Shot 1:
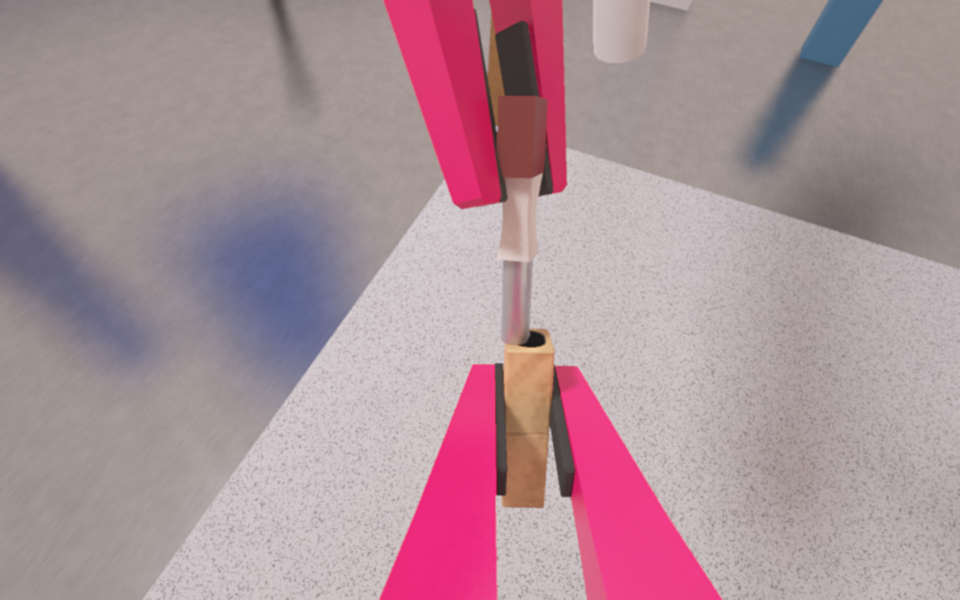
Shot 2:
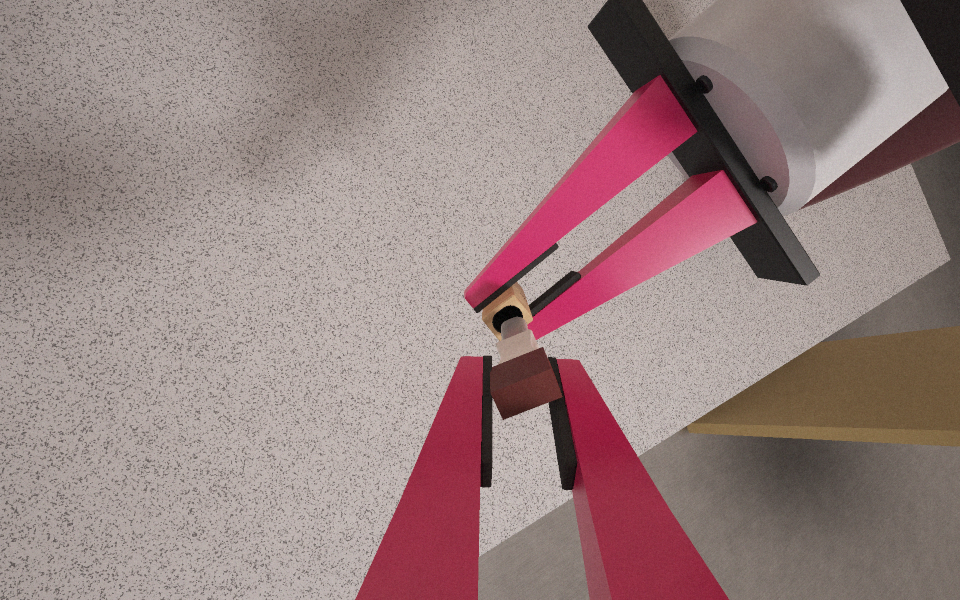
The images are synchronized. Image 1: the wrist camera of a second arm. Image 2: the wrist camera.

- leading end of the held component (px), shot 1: (515, 337)
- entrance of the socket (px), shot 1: (528, 338)
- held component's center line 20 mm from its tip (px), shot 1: (518, 243)
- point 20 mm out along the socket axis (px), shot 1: (533, 244)
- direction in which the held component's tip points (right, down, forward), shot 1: [-0.01, 0.94, 0.33]
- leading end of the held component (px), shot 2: (513, 327)
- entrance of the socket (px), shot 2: (507, 319)
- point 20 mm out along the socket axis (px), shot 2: (510, 341)
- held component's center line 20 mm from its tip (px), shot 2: (518, 350)
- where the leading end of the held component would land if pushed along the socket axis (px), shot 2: (513, 326)
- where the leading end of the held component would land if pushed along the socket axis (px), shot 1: (515, 338)
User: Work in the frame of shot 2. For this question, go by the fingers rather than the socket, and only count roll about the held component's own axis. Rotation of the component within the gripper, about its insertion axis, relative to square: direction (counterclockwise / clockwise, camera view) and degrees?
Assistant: counterclockwise, 25°
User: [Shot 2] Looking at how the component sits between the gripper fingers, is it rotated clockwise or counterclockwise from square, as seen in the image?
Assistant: Counterclockwise
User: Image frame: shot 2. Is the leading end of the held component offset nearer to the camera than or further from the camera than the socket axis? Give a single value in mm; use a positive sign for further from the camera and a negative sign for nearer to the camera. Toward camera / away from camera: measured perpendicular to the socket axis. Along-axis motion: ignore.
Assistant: 2.5
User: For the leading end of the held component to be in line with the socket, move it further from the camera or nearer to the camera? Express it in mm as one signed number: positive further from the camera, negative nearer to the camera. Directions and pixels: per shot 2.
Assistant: -2.5
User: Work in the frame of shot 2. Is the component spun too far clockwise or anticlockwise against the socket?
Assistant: clockwise
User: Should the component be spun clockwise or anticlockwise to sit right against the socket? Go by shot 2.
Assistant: anticlockwise
